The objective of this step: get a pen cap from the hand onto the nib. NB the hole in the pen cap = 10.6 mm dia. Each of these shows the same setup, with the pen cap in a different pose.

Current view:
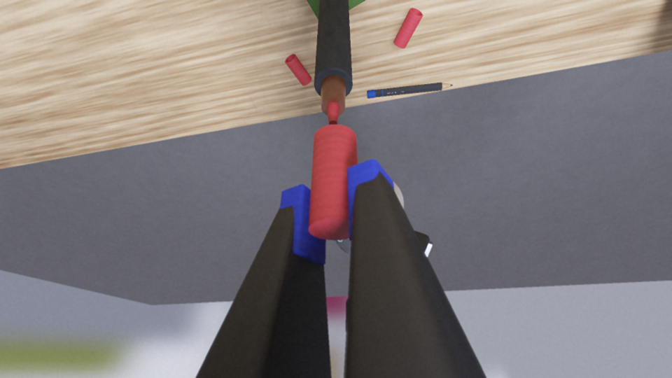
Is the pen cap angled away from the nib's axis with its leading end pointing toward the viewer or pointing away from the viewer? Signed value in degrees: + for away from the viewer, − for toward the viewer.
0
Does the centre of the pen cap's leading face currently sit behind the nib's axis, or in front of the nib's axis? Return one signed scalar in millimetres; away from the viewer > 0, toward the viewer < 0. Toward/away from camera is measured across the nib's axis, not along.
+1.3
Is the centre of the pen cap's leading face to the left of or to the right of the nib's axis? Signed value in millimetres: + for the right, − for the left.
+0.7
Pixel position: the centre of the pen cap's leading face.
(335, 139)
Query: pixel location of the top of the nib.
(333, 123)
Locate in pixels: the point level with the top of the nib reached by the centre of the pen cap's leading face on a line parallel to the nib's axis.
(335, 126)
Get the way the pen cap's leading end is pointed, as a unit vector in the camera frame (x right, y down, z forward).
[0.00, -0.84, 0.54]

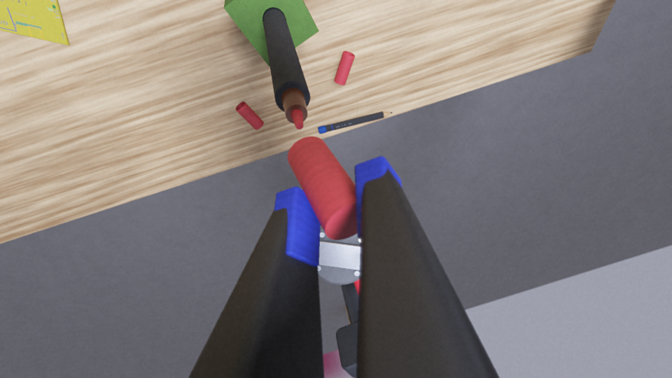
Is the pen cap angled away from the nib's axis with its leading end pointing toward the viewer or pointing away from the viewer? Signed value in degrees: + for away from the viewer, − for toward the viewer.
+2
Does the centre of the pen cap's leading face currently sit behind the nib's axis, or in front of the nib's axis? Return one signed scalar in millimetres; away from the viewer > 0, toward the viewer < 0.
+2.4
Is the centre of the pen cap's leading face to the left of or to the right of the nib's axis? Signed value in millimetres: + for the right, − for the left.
+0.4
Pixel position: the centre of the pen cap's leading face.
(307, 153)
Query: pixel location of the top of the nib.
(299, 126)
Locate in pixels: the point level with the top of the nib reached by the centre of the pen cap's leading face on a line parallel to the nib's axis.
(301, 131)
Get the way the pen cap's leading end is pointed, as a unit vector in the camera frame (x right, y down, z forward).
[-0.41, -0.64, 0.65]

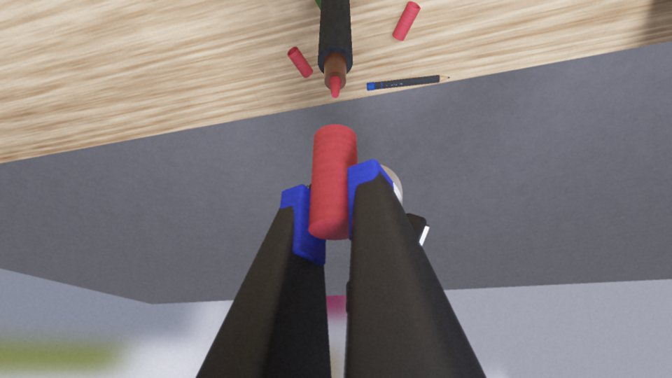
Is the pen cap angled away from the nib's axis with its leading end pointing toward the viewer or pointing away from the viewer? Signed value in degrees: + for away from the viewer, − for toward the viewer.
0
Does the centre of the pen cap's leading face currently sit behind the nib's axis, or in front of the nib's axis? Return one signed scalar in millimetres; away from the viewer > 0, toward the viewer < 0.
0.0
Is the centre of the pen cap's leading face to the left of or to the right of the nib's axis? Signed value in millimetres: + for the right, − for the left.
0.0
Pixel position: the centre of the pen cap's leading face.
(335, 139)
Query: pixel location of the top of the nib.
(335, 94)
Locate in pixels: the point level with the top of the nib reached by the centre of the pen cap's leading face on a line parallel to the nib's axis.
(335, 94)
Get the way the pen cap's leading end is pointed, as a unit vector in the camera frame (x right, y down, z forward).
[0.00, -0.84, 0.54]

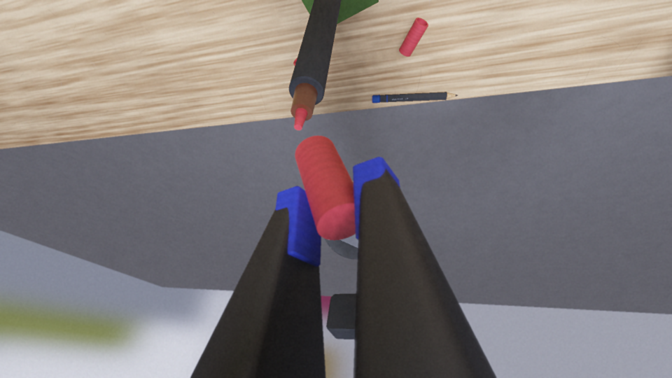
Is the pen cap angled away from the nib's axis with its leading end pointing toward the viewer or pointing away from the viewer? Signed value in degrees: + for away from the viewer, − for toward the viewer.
+19
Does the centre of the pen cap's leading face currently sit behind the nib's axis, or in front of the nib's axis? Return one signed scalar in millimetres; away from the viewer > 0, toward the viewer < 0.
-2.4
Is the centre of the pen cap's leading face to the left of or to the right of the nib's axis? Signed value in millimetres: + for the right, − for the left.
+7.7
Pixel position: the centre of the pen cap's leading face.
(315, 153)
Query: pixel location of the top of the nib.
(298, 127)
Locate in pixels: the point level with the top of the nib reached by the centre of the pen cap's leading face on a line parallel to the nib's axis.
(319, 127)
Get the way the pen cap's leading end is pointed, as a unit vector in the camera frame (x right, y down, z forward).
[-0.28, -0.65, 0.70]

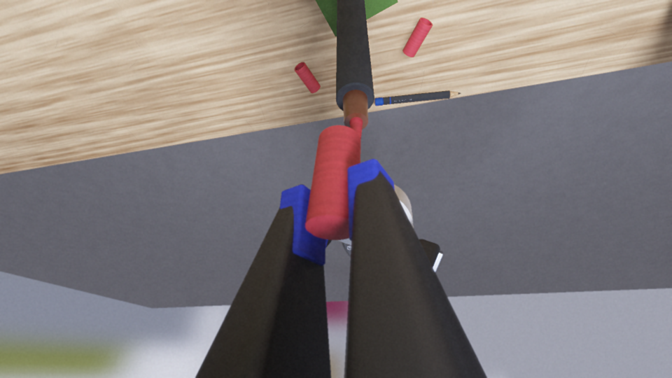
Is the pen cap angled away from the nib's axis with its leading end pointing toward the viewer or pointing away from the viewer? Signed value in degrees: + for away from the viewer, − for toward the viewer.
+2
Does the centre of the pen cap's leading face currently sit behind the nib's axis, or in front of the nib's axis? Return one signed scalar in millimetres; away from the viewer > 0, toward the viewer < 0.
-1.2
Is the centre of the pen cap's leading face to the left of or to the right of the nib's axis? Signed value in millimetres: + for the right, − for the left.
-5.7
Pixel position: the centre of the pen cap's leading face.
(339, 140)
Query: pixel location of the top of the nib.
(356, 138)
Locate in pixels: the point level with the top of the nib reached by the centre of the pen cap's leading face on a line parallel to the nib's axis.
(339, 136)
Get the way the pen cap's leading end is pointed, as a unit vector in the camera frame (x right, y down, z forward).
[0.07, -0.82, 0.57]

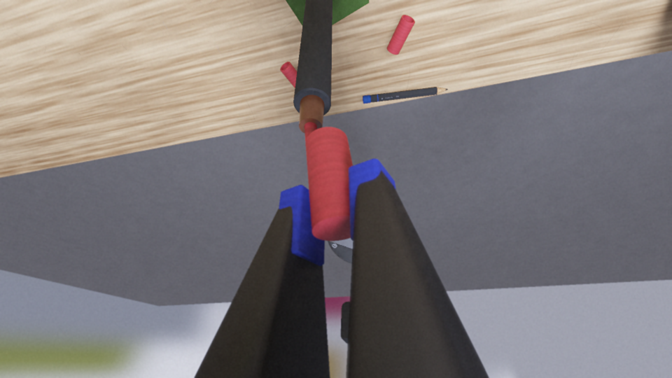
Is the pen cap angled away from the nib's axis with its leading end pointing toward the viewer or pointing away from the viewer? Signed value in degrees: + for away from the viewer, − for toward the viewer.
+3
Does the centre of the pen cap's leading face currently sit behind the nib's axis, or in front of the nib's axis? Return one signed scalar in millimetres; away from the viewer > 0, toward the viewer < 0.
-3.7
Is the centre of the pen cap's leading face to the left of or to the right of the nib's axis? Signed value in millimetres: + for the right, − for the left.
+5.8
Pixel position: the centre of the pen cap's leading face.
(326, 142)
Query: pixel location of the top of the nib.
(309, 143)
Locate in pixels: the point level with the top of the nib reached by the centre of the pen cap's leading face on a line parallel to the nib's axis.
(326, 136)
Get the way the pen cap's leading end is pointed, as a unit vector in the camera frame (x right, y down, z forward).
[-0.12, -0.81, 0.57]

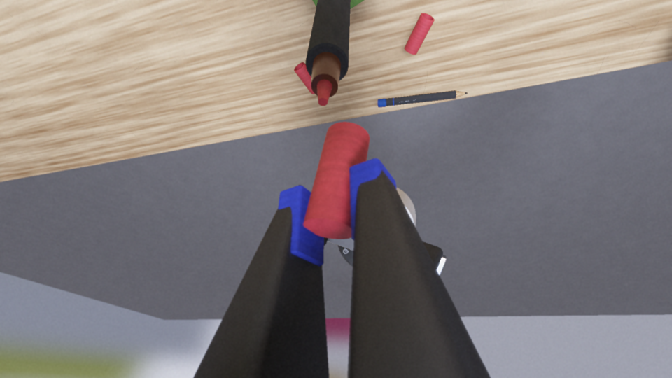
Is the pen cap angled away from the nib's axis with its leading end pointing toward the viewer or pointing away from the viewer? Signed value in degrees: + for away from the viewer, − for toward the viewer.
-7
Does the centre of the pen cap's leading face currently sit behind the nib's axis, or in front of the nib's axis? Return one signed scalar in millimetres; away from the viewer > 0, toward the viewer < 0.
+11.2
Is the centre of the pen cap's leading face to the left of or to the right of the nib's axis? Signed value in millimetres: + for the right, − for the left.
+8.5
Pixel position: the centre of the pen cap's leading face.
(348, 136)
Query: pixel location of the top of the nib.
(322, 102)
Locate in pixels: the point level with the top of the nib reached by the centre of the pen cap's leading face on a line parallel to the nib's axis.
(348, 132)
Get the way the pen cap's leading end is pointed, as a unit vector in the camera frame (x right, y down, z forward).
[0.18, -0.86, 0.48]

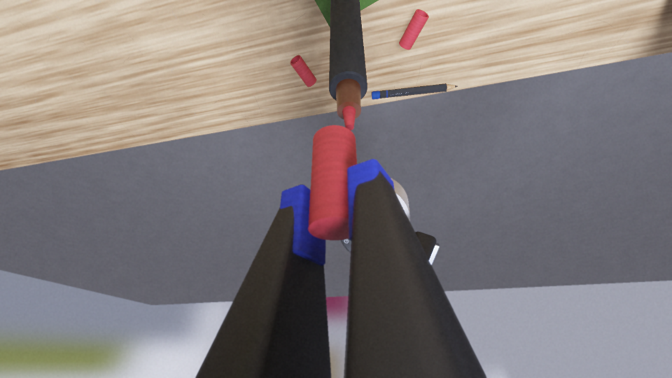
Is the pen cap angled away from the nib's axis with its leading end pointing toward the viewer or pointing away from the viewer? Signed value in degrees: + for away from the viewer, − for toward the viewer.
+2
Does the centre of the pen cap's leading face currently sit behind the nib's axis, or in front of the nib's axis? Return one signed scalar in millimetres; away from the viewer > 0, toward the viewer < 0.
+1.0
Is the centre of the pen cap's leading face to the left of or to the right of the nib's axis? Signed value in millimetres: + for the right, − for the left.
-5.2
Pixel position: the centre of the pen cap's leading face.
(334, 140)
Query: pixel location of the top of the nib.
(349, 127)
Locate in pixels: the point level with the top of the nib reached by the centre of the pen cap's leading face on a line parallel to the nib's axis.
(334, 130)
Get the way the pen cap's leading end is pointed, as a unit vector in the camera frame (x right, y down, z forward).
[-0.01, -0.83, 0.56]
